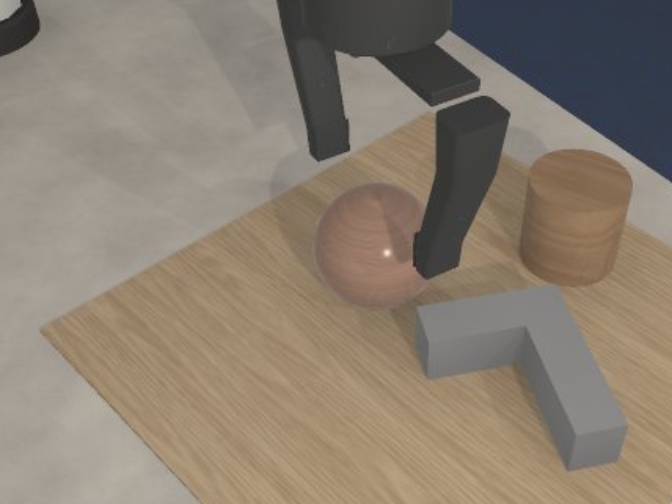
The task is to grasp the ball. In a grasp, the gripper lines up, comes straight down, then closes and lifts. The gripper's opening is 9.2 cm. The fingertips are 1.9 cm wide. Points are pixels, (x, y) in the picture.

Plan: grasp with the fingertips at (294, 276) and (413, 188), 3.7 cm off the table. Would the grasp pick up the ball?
Yes
